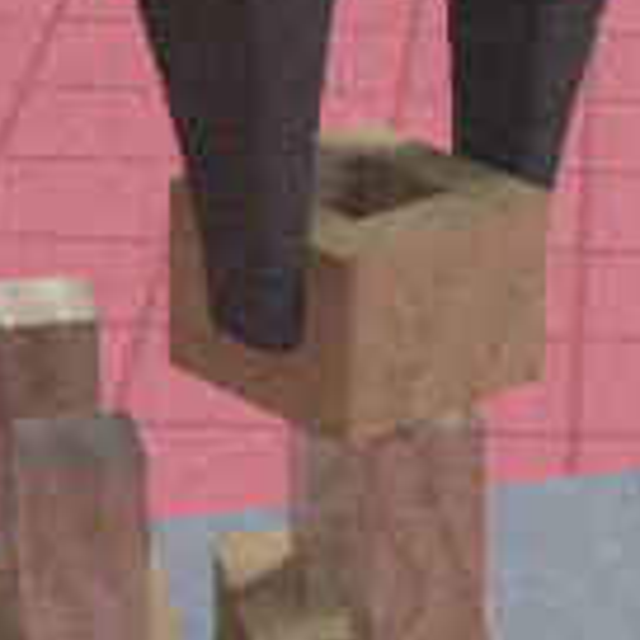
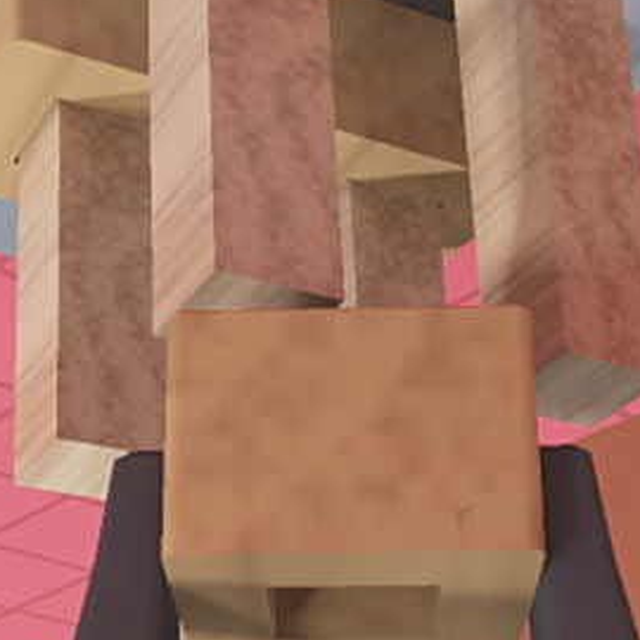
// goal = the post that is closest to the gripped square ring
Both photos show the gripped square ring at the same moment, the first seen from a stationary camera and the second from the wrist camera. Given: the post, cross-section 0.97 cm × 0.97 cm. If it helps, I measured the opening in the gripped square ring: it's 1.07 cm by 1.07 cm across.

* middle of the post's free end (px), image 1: (415, 407)
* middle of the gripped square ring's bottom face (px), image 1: (355, 370)
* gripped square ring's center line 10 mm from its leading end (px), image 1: (358, 257)
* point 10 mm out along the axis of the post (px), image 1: (416, 298)
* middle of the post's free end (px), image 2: (247, 318)
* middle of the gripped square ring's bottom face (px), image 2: (350, 386)
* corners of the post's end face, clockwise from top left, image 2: (214, 269), (344, 300), (277, 361), (153, 335)
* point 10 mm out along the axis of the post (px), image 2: (252, 451)
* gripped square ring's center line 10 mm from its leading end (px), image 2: (352, 524)
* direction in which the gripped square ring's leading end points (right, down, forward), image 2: [-0.01, -0.94, 0.34]
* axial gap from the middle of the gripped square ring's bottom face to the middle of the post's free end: 0.56 cm
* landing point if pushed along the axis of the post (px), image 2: (346, 312)
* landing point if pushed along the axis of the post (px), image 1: (356, 431)
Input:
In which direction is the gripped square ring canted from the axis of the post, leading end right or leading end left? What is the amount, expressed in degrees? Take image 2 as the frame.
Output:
2 degrees right
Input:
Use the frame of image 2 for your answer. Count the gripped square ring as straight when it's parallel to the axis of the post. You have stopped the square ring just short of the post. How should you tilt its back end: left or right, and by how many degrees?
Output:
Right, 2°
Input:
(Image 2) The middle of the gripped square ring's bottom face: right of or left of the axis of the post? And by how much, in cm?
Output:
0.67 cm right
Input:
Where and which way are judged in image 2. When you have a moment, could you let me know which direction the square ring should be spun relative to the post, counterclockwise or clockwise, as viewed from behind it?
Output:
Clockwise
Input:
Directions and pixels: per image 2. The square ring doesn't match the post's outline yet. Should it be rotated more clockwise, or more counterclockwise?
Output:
It should be rotated more clockwise.
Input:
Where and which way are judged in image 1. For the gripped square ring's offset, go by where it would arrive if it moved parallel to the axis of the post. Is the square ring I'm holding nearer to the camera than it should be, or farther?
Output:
It's nearer than it should be.
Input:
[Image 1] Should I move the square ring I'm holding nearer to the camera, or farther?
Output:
I should move it farther.
